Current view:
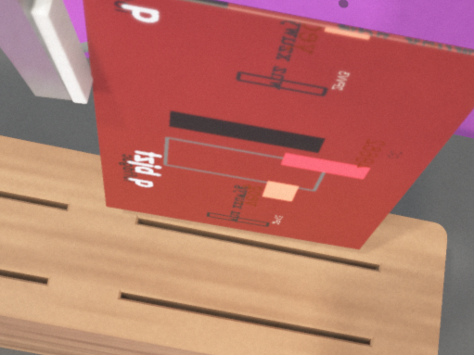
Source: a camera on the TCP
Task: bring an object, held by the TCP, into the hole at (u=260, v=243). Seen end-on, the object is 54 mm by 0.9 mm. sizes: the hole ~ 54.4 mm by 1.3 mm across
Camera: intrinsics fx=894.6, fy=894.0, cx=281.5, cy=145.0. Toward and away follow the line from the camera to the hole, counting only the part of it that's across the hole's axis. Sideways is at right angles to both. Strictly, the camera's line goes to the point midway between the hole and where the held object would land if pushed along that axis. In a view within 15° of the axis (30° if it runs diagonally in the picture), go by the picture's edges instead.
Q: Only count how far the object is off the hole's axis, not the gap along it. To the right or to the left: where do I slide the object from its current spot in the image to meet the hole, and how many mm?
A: To the right, 7 mm
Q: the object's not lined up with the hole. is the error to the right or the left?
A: to the left
